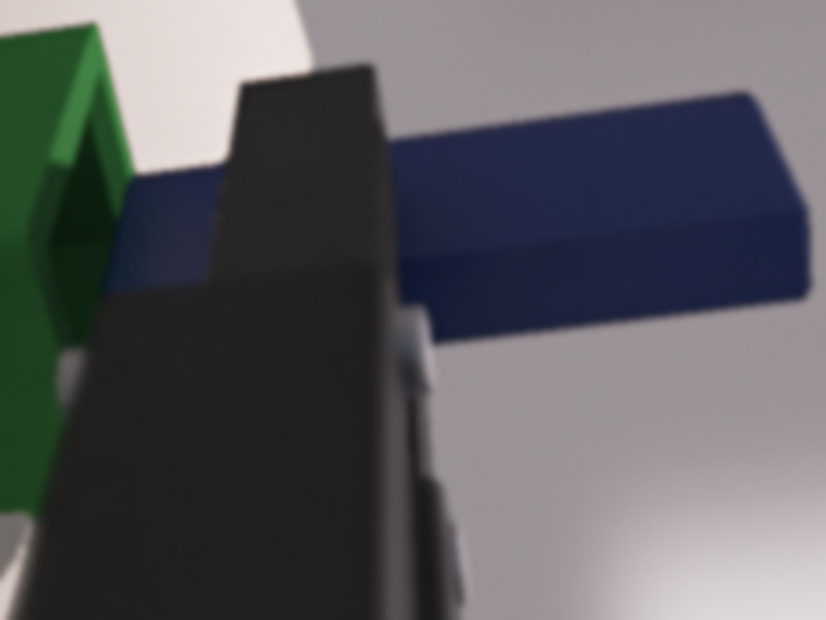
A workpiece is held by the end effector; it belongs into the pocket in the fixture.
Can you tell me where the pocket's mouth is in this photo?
(101, 244)

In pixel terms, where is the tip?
(122, 274)

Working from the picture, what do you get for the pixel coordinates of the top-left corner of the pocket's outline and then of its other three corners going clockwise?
(102, 92), (139, 236), (101, 415), (55, 254)

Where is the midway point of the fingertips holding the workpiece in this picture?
(335, 226)

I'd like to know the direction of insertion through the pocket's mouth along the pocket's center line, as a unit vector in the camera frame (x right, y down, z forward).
[-0.99, 0.14, 0.09]

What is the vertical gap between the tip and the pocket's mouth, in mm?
2

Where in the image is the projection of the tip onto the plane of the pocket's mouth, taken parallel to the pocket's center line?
(104, 276)

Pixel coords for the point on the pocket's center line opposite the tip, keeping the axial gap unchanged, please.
(119, 242)

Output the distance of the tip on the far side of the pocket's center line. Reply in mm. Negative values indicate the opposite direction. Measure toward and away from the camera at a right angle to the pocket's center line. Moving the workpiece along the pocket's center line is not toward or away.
0

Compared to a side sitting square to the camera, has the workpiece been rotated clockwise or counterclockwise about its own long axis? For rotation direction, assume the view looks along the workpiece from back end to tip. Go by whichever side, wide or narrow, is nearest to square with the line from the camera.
Counterclockwise

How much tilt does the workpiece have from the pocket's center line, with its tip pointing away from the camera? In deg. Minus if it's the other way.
0

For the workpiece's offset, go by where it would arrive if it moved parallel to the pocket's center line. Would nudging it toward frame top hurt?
No

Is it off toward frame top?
No

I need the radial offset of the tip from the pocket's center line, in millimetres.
3
